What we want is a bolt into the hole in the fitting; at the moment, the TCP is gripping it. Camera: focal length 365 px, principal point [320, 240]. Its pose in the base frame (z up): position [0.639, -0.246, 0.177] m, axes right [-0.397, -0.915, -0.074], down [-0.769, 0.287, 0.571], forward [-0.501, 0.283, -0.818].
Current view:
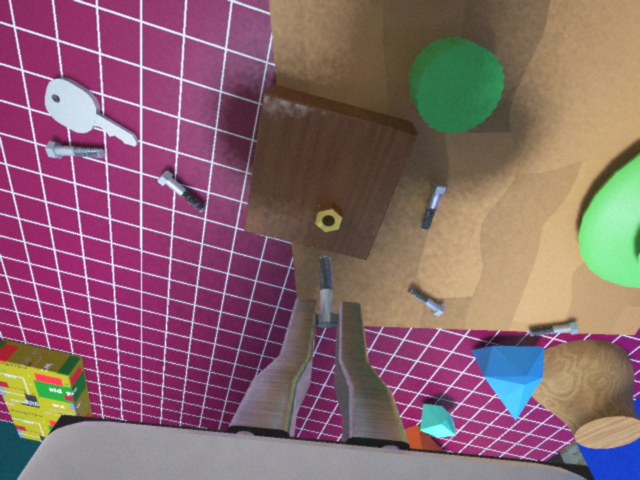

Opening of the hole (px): [328, 220]
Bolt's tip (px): [324, 258]
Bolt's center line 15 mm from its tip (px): [326, 293]
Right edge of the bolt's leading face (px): [330, 258]
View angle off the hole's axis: 32°
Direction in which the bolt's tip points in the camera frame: [-0.03, -0.90, 0.44]
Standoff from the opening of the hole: 32.7 mm
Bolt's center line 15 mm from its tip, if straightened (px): [322, 283]
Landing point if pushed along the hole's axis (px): [329, 216]
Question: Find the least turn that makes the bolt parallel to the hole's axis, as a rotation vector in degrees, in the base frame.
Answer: [6, 29, 0]
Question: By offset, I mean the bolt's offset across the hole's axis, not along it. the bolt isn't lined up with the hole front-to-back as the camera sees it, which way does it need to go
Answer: back, away from the camera
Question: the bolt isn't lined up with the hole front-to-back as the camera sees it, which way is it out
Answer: forward, toward the camera
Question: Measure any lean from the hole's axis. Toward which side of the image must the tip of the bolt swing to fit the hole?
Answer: Right
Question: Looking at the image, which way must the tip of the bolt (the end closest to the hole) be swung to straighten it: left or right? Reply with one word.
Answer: right
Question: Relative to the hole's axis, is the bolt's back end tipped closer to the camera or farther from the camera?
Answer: Farther
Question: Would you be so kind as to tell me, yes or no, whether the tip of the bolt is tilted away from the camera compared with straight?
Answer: No
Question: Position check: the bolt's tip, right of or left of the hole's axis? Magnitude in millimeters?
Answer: 0.1 mm right
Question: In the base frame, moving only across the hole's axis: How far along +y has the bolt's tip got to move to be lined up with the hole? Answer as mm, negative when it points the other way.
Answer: 1.1
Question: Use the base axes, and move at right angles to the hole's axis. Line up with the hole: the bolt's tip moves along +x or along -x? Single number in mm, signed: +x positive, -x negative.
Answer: -1.9
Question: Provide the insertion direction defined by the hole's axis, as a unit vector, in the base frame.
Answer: [0.00, 0.00, -1.00]
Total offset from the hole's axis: 2.2 mm
